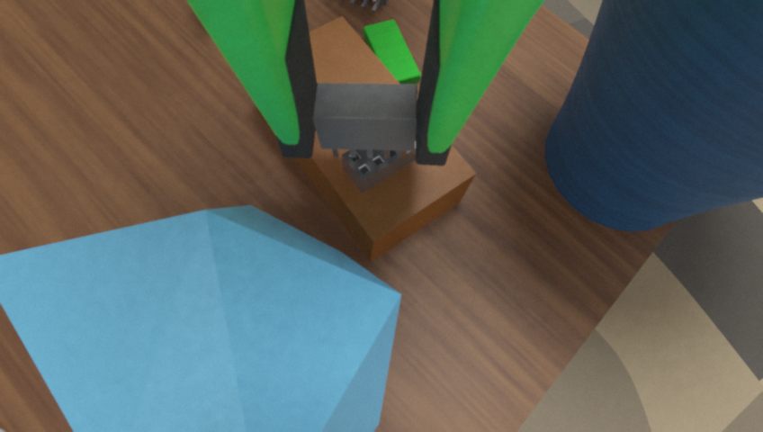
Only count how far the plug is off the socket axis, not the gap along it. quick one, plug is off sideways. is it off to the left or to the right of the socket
to the left
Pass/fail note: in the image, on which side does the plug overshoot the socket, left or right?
Left
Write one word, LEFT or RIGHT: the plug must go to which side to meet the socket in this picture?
RIGHT
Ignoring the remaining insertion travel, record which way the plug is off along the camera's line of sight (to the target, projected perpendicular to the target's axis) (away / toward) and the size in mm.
Toward, 2.0 mm
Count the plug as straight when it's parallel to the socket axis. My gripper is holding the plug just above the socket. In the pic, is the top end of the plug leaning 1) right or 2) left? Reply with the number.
2
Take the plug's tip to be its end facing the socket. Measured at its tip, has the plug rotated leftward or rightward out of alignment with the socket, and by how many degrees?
Rightward, 6°
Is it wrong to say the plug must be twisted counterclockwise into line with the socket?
No
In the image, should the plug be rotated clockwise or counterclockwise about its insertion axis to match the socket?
counterclockwise
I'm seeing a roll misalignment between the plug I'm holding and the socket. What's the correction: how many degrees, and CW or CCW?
38° CCW
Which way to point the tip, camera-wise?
Away from the camera.
